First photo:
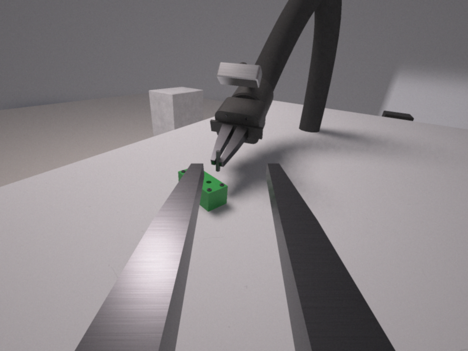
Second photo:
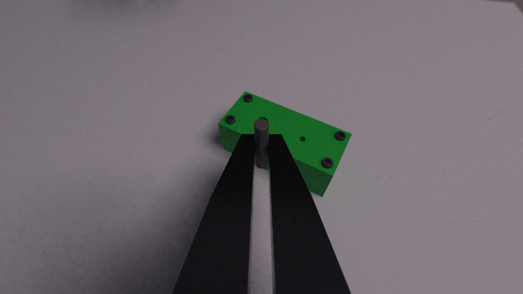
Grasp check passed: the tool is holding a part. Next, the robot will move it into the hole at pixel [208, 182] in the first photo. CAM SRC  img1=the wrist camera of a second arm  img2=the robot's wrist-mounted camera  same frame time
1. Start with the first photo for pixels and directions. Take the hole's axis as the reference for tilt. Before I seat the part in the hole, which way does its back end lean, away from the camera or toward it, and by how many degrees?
Toward the camera, by 2 degrees.
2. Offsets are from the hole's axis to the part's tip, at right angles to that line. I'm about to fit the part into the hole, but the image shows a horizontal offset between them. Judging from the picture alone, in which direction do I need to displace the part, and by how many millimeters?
Left, 12.3 mm.
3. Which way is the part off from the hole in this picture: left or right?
right
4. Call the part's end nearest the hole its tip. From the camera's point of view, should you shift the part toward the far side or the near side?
The near side
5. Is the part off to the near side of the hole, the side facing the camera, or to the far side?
far
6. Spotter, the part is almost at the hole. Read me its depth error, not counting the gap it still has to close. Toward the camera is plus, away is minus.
-29.0 mm
